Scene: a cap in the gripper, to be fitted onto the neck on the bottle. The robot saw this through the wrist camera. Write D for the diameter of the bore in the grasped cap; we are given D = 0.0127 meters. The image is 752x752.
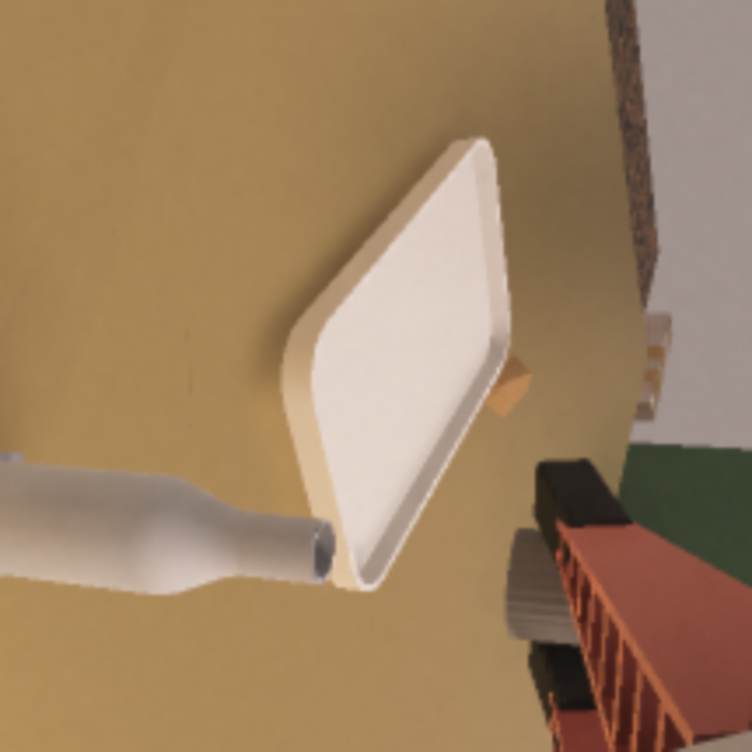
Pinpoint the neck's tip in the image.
(324, 552)

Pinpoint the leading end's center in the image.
(515, 583)

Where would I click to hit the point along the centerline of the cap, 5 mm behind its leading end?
(545, 585)

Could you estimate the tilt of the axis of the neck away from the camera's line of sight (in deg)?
69.9

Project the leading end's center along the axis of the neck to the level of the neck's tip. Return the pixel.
(318, 561)

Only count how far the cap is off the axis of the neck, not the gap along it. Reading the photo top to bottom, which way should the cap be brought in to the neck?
Toward the top

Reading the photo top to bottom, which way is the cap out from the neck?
Toward the bottom

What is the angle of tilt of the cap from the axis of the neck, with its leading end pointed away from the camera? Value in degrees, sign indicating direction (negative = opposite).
-1.2
